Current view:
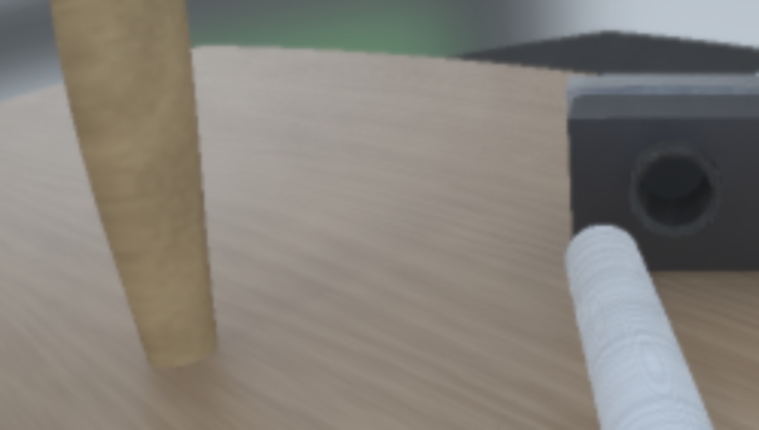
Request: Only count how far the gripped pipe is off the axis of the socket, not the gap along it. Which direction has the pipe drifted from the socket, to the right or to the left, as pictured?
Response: It has drifted to the left.

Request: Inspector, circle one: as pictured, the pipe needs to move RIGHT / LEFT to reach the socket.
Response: Right

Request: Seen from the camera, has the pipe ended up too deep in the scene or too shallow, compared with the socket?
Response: Too deep

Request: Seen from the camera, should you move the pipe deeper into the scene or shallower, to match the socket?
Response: Shallower

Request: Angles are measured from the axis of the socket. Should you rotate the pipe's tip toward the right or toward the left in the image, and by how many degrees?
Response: Toward the right, 8°
